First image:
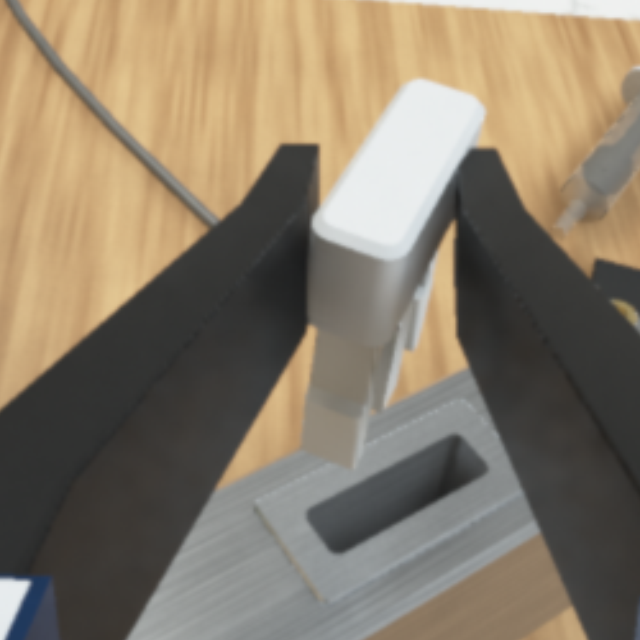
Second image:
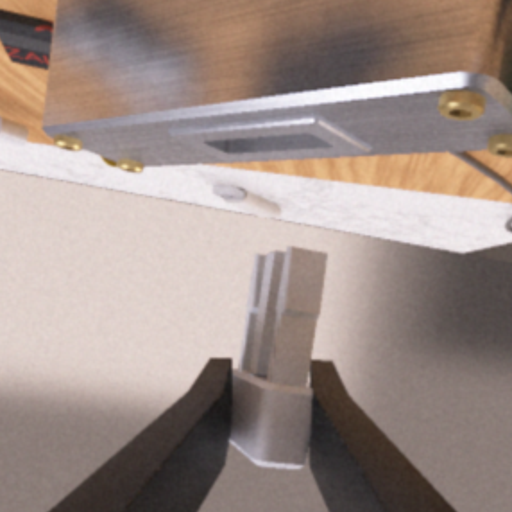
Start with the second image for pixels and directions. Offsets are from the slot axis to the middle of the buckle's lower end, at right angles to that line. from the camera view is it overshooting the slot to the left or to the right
to the right
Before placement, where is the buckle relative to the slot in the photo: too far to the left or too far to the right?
It's too far to the right.
